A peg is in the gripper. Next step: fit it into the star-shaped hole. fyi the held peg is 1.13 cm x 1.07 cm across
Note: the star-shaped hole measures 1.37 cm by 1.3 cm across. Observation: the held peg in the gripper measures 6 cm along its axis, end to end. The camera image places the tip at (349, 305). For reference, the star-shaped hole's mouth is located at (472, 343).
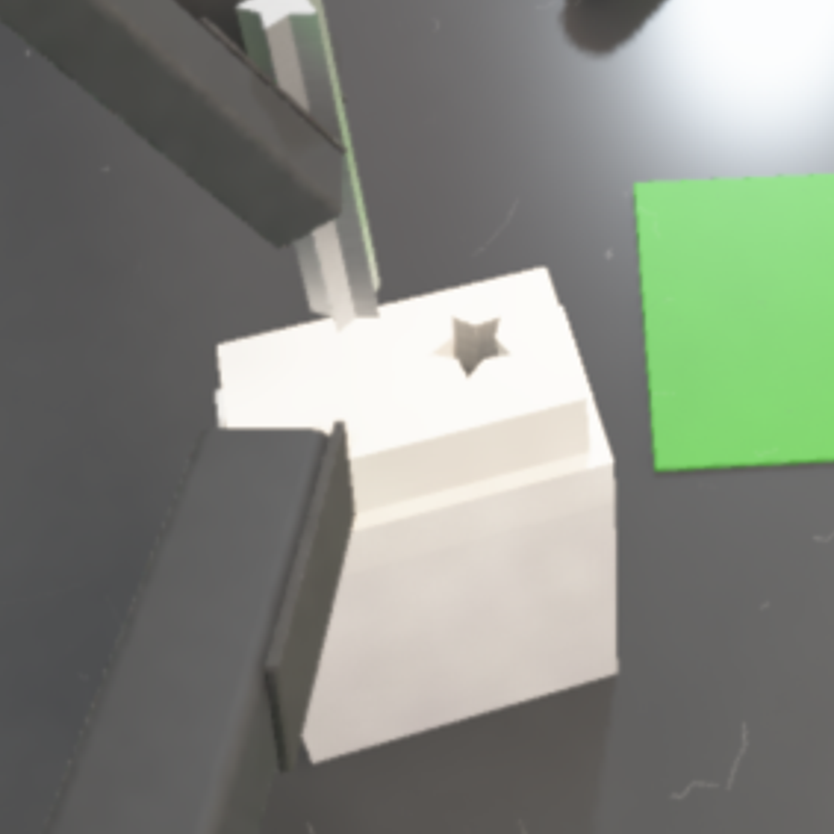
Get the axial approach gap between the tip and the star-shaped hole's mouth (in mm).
15

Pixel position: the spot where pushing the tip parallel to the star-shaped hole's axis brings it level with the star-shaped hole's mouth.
(361, 362)

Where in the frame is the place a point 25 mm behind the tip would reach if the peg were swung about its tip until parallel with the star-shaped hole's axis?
(325, 196)

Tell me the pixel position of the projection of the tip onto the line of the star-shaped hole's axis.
(464, 286)

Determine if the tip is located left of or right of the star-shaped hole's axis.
left

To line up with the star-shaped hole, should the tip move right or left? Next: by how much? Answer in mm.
18 mm right

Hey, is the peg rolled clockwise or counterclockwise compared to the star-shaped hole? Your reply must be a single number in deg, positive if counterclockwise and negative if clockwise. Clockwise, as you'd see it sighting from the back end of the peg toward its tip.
-8

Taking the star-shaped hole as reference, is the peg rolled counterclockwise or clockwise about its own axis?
clockwise

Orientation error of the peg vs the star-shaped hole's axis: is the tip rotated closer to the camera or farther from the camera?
closer

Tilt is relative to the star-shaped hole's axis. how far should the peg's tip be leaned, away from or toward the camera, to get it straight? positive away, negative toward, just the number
+3°
